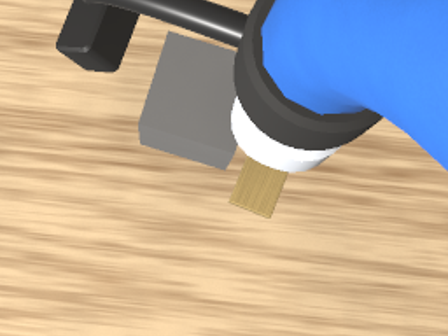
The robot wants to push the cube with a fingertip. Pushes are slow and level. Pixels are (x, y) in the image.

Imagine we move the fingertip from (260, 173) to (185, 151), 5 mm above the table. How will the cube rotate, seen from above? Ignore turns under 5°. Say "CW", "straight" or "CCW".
CW
